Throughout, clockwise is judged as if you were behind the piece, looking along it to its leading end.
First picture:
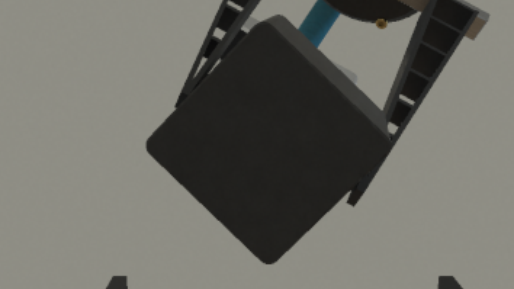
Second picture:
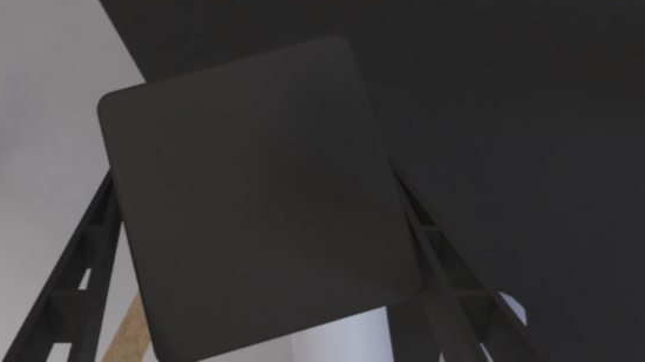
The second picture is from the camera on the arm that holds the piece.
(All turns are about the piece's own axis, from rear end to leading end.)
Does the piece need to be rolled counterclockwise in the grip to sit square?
no

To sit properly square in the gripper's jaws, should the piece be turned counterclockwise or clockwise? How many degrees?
clockwise, 15°
